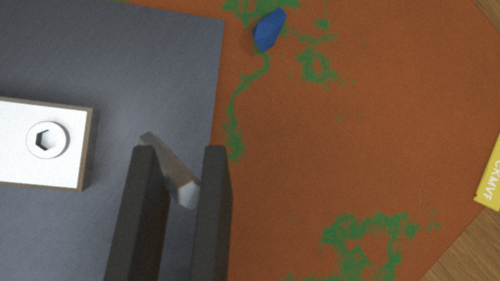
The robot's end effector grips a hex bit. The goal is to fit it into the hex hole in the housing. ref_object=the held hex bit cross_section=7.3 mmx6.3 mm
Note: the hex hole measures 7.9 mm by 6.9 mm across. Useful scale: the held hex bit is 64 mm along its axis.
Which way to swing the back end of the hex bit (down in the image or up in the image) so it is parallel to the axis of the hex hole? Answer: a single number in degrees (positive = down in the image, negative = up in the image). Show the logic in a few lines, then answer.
Tip at (148, 141)
50 mm back along its center line: (179, 180)
If it were straight, that would be at (139, 144)
The difference has a component of 36.8 px down in the image
At about 4.1 px/mm, that's 36.8 / 4.1 = 9.0 mm
Its back end leans asin(9.0 / 50) = 10° that way, so its tip points up in the image
=> -10

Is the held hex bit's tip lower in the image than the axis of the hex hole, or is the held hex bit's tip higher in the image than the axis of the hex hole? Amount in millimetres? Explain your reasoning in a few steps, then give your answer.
Tip at (148, 141), hex hole at (46, 140)
Gap along the axis ≈ 16.1 mm
Pushed straight in, it lands at (150, 140)
Its miss has a component of 1.0 px down in the image
Scale that way ≈ 2.8 px/mm
Offset = 1.0 / 2.8 = 0.4 mm
=> lower, 0.4 mm

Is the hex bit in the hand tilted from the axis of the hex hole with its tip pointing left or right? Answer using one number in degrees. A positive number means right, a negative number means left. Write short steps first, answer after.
Tip at (148, 141)
50 mm back along its center line: (179, 180)
If it were straight, that would be at (139, 144)
The difference has a component of 39.7 px right
At about 4.22 px/mm, that's 39.7 / 4.22 = 9.4 mm
Its back end leans asin(9.4 / 50) = 11° that way, so its tip points left
=> -11
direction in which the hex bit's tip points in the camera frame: [-0.39, -0.16, 0.90]
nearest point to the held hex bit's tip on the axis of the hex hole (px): (34, 140)
